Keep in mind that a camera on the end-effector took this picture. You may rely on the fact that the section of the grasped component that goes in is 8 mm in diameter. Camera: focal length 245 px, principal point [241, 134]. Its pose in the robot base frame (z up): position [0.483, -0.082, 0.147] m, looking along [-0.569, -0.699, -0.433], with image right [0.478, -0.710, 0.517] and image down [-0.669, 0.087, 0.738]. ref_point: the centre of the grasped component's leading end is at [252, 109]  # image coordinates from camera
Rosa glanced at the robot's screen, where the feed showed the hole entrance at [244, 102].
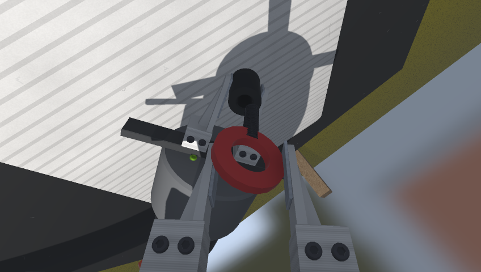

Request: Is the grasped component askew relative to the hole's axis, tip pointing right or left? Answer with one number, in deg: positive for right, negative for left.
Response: 3
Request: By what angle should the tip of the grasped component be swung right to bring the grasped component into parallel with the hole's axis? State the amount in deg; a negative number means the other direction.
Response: -3
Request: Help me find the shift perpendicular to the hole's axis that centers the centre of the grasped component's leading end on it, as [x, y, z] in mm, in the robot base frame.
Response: [-2.1, 2.8, -2.1]
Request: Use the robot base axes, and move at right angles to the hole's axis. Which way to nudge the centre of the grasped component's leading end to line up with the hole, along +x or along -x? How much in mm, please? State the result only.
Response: -x, 2.1 mm
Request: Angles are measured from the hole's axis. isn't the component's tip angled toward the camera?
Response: yes
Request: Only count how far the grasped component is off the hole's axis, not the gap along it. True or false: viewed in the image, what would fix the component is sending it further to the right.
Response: False
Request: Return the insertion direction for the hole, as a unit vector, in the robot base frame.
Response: [0.00, -0.61, -0.80]
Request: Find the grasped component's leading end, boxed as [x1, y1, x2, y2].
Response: [245, 103, 259, 114]
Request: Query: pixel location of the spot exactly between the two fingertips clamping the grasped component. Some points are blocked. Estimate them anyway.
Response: [251, 146]
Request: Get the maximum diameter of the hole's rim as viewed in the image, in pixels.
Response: 16 px
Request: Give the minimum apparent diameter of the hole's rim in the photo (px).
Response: 13 px
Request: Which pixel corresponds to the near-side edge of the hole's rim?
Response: [244, 95]
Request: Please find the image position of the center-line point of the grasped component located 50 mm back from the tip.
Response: [247, 183]
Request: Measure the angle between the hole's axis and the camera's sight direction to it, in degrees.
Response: 32°
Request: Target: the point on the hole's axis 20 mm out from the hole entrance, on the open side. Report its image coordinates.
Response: [244, 123]
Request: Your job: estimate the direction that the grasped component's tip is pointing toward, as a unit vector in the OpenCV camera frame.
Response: [0.07, -0.66, 0.74]
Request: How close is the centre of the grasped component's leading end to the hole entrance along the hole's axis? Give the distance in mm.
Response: 7.4 mm
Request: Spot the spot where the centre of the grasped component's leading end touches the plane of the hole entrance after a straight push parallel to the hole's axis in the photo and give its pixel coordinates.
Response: [251, 101]
